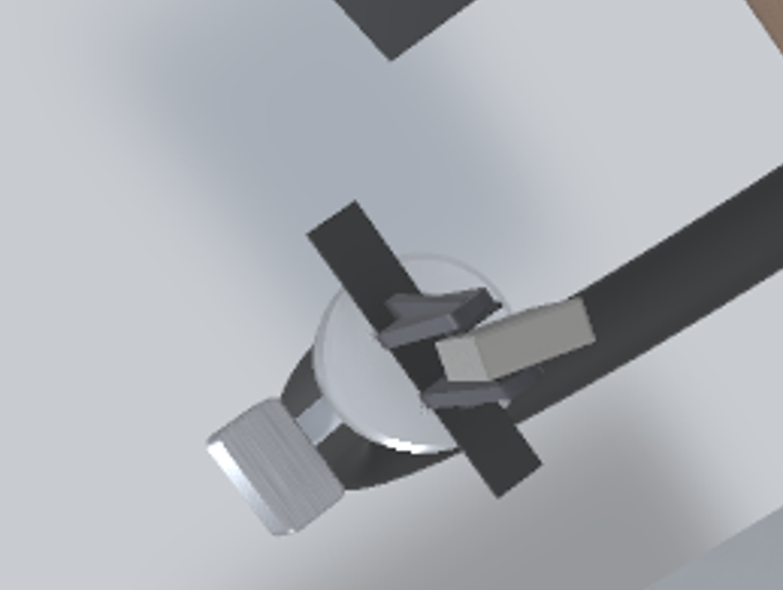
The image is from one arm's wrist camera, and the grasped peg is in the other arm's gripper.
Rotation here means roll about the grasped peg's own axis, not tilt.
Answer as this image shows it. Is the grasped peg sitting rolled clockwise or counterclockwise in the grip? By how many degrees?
clockwise, 16 degrees
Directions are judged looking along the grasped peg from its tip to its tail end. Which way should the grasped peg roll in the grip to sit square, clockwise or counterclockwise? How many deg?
counterclockwise, 16 degrees
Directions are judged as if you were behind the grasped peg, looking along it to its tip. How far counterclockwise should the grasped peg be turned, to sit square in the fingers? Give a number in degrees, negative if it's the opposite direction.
-16
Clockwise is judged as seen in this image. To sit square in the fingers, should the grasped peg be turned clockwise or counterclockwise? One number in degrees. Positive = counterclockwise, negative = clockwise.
16
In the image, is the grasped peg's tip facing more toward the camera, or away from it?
toward
